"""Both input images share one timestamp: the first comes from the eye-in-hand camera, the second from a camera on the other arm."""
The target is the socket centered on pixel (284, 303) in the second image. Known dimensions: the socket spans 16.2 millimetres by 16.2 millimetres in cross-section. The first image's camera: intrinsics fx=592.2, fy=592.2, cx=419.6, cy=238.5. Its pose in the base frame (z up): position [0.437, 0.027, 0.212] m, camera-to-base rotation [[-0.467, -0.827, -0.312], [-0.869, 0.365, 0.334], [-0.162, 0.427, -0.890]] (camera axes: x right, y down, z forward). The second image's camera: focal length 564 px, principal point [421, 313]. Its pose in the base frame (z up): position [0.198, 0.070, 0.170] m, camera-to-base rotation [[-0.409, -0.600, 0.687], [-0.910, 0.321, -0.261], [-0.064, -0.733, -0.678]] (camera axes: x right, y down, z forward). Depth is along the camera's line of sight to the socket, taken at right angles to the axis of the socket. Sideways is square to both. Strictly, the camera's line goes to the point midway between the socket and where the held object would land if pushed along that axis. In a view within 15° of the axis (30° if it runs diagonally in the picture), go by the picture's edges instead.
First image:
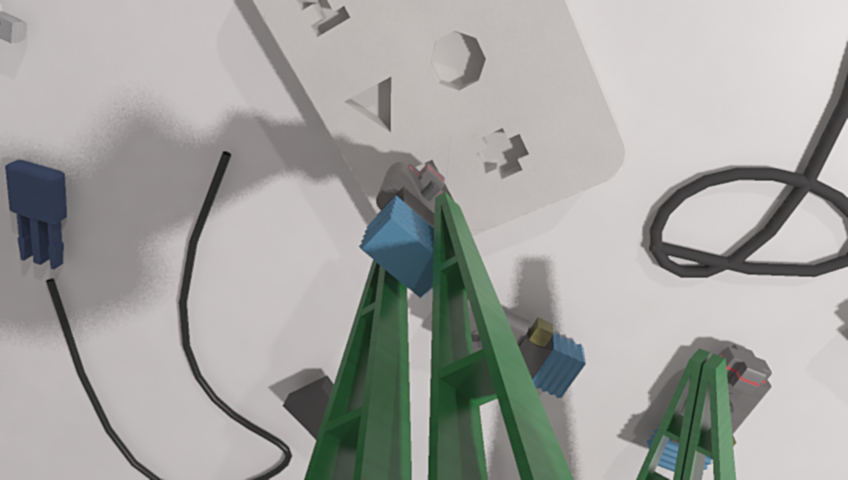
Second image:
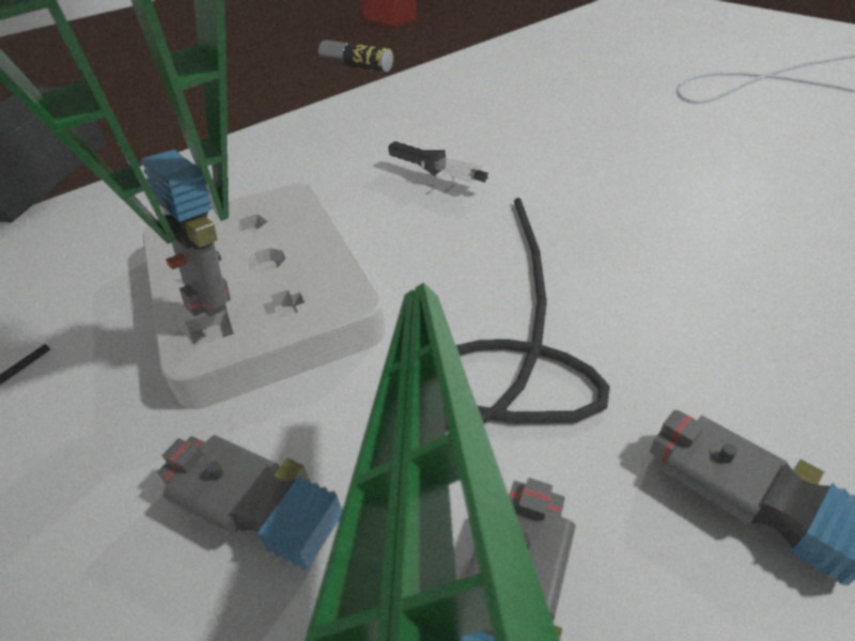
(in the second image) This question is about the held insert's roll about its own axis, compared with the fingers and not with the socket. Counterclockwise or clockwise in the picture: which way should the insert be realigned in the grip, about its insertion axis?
clockwise
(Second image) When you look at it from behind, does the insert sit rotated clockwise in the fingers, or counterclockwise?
counterclockwise
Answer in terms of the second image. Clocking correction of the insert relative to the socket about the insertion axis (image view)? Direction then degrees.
CW 20 deg
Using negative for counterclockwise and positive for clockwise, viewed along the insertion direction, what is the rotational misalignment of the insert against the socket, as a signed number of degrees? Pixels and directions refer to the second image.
-20°
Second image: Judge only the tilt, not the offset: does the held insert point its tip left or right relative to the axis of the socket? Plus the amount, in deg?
Left, 7°
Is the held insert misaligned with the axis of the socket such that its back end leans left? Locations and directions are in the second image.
No
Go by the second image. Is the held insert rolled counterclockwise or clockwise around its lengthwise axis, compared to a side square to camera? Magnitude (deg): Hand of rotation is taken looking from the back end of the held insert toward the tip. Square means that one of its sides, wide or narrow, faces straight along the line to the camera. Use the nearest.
Counterclockwise, 20°
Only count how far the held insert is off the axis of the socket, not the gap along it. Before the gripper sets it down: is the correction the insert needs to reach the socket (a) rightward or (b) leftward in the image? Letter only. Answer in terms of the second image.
a
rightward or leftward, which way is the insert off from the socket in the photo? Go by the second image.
leftward
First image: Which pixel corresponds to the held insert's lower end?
[420, 186]
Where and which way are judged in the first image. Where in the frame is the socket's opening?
[502, 154]
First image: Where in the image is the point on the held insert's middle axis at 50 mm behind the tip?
[409, 244]
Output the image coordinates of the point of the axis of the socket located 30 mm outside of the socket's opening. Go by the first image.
[498, 184]
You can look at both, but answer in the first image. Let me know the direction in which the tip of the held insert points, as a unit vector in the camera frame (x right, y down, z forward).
[0.06, -0.38, 0.92]
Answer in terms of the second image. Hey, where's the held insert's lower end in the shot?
[208, 304]
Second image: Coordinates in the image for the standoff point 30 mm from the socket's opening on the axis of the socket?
[266, 244]
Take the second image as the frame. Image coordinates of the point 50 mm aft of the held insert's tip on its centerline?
[178, 190]
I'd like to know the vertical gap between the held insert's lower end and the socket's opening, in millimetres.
8.5 mm
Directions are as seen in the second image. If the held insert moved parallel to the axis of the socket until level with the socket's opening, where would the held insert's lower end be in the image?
[214, 319]
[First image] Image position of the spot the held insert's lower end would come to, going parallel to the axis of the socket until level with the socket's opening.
[424, 177]
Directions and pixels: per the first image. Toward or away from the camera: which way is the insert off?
Away from the camera
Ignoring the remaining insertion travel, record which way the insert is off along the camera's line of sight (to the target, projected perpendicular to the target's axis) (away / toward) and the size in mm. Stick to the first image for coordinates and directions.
Away, 16.3 mm
